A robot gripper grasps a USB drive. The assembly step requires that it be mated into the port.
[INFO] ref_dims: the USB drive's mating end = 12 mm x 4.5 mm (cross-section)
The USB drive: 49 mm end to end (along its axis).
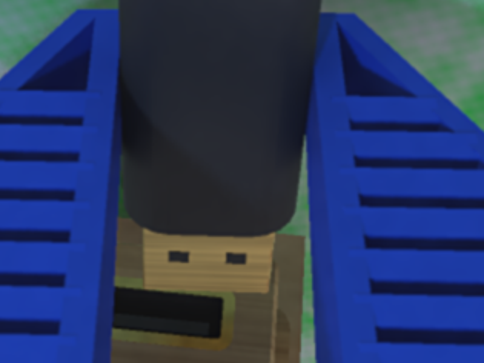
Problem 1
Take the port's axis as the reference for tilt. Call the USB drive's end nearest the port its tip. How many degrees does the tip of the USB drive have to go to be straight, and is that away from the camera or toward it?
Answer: 3°, away from the camera
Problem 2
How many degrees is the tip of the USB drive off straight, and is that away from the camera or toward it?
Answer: 3°, toward the camera
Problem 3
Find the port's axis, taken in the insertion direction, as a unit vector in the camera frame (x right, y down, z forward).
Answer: [0.01, 0.70, 0.71]
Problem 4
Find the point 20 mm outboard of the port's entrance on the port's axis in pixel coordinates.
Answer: (161, 199)
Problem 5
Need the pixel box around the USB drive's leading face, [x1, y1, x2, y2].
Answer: [142, 250, 268, 294]
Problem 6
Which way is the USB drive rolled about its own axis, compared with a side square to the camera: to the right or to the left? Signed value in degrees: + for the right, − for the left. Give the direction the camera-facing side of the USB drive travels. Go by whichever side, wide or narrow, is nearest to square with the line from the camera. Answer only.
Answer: 2
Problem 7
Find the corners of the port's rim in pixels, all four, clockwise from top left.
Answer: (105, 285), (224, 297), (220, 340), (98, 327)
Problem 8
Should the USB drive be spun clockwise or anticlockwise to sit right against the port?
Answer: clockwise
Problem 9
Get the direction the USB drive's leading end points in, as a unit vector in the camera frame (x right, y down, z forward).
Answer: [0.00, 0.74, 0.67]
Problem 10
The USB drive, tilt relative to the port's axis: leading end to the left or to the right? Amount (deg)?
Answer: 0°
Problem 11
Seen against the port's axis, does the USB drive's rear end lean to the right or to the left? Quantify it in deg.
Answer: 0°
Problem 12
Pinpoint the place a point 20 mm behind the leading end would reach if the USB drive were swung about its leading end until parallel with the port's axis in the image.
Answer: (211, 149)
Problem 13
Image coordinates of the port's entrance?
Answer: (161, 312)
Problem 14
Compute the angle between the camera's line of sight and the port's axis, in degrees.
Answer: 29°
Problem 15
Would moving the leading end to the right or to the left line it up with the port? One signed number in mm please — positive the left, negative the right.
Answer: 4.2
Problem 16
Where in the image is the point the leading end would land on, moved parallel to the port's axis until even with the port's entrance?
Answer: (204, 310)
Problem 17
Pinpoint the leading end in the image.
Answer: (205, 272)
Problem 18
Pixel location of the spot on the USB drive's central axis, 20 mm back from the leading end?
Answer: (212, 138)
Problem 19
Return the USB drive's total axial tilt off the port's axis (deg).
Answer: 3°
